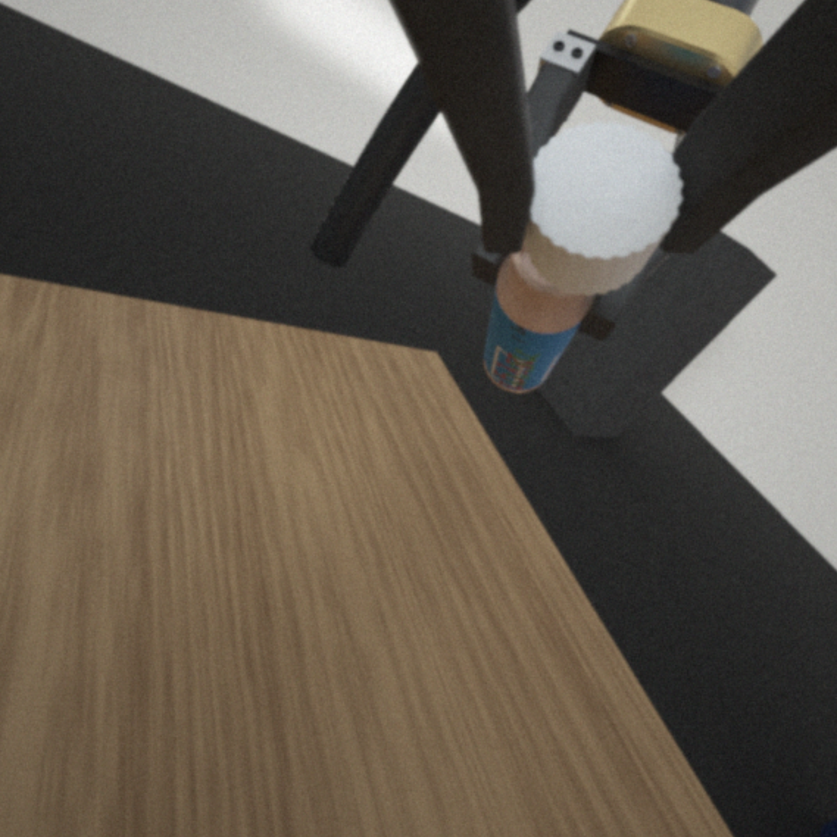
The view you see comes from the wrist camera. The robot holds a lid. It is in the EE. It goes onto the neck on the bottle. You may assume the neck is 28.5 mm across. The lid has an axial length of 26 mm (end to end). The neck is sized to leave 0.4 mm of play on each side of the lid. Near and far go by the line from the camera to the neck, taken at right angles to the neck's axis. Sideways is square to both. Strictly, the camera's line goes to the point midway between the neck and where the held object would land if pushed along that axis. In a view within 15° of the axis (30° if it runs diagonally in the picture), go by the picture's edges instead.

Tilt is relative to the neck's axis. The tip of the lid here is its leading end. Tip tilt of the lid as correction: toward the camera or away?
As correction, the tip should be tilted 11° toward the camera.
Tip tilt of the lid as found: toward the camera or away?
As found, the tip is tilted 11° away from the camera.
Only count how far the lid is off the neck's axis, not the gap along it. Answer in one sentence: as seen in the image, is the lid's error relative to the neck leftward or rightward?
Its error is rightward.
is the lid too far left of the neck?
no
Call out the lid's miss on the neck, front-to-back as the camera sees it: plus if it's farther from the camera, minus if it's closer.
-4.5 mm
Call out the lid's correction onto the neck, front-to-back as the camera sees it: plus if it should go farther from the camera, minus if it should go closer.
+4.5 mm
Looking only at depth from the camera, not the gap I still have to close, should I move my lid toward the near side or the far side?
Toward the far side.
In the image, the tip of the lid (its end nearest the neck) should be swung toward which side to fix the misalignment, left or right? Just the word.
left
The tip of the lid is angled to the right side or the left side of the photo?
It is angled to the right side.
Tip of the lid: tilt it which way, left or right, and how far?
4° to the left
